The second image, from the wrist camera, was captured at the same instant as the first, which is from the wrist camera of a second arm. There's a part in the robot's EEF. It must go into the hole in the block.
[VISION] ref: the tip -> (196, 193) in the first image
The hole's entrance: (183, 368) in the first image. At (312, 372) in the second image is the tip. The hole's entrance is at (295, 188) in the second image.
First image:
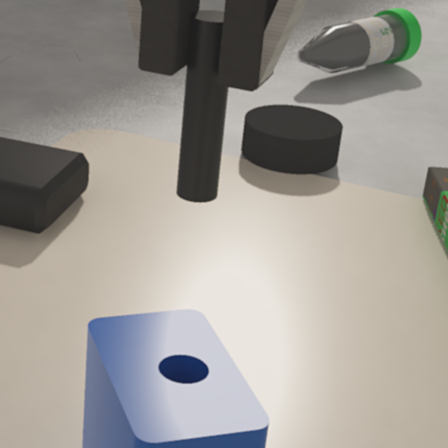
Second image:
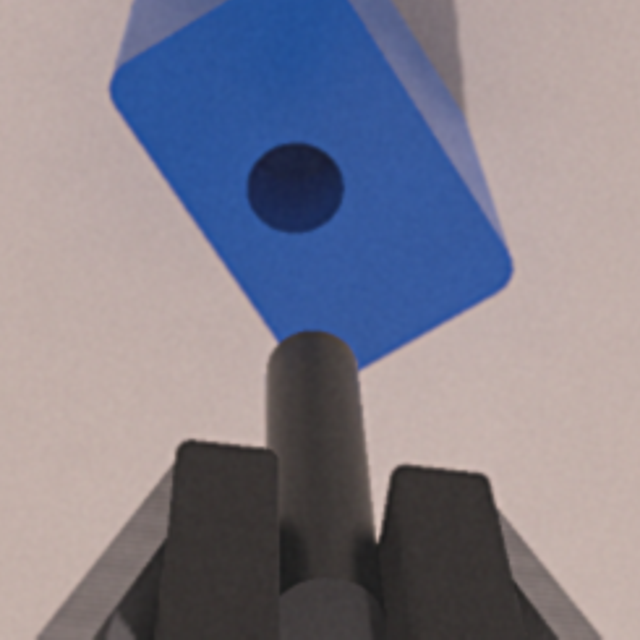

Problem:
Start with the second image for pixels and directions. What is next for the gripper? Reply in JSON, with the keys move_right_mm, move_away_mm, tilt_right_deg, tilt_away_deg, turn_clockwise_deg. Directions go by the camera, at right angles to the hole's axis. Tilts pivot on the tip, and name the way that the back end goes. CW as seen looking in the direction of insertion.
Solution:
{"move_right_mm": -0.7, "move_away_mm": -0.6, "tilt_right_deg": 0, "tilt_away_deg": 0, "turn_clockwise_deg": 0}
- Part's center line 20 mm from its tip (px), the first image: (207, 82)
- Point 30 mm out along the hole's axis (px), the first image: (197, 224)
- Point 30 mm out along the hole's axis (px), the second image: (301, 332)
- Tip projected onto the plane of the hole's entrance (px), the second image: (302, 193)
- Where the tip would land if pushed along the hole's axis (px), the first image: (180, 366)

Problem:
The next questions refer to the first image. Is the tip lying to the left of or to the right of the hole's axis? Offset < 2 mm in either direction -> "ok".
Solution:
ok

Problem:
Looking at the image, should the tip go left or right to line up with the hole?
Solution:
Right

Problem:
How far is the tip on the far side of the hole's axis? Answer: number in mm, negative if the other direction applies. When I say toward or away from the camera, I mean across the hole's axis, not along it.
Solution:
0.7

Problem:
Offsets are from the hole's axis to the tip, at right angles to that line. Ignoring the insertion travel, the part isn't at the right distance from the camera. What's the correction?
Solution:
Bring it closer to the camera.
